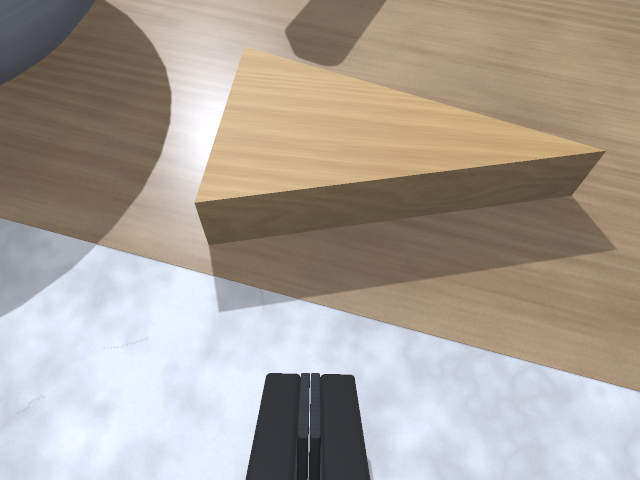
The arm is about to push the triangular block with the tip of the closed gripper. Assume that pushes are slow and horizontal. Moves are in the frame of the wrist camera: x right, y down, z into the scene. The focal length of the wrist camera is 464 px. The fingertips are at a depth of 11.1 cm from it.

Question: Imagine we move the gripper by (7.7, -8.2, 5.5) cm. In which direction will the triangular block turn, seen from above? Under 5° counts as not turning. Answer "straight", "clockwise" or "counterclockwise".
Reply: counterclockwise

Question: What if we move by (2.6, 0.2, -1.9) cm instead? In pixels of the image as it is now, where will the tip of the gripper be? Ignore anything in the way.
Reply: (439, 441)
